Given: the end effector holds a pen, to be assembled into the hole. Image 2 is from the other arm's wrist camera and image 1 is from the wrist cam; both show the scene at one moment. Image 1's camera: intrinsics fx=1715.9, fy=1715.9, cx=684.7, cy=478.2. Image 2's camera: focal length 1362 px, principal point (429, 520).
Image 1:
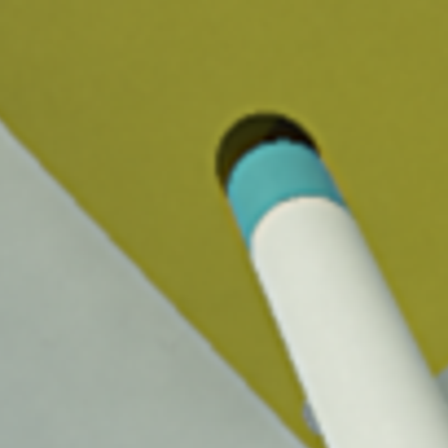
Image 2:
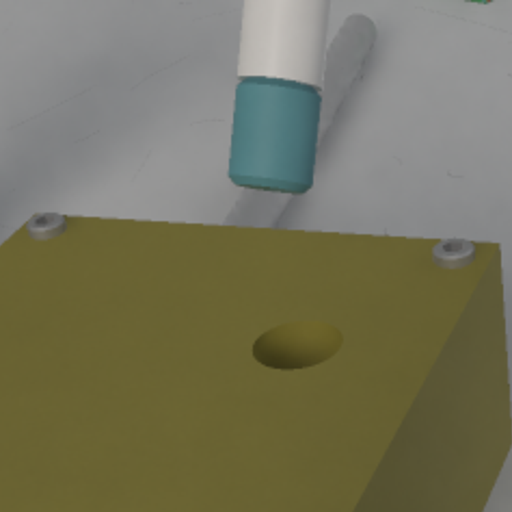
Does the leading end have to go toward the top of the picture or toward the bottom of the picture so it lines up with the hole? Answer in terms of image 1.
Up
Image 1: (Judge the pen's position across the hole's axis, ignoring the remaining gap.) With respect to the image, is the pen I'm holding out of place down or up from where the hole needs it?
down
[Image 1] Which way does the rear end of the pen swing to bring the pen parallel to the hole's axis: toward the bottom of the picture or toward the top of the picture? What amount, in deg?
Up, 25°
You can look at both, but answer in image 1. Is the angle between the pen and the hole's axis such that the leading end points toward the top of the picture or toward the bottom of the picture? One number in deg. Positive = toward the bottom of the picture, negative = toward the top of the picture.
-25
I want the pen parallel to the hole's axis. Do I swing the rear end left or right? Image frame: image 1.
Left
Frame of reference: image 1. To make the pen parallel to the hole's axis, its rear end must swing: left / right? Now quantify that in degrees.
Left, 18°
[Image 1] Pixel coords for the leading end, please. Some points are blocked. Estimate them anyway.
(278, 185)
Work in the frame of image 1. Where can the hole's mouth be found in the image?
(268, 165)
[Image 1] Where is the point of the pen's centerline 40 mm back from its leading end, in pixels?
(371, 390)
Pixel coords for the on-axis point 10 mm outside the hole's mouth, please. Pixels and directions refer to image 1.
(255, 167)
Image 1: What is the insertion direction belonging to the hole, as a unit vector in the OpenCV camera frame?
[-0.09, -0.21, 0.97]
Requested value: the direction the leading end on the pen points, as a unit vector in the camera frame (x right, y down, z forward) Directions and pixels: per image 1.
[-0.38, -0.59, 0.71]
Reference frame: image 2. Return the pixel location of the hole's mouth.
(297, 344)
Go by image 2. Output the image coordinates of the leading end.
(269, 189)
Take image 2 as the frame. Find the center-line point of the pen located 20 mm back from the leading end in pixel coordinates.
(285, 28)
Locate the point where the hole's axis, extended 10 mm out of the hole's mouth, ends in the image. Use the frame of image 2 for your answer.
(286, 279)
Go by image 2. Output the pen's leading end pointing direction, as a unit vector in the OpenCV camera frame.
[-0.12, 0.98, 0.16]
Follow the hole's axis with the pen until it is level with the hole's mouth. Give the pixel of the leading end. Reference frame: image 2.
(294, 328)
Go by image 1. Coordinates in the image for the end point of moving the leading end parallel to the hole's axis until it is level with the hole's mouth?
(303, 178)
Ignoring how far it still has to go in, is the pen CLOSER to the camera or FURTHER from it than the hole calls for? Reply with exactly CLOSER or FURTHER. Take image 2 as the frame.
FURTHER
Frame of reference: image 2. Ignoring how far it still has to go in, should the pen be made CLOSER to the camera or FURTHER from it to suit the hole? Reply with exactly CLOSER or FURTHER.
CLOSER
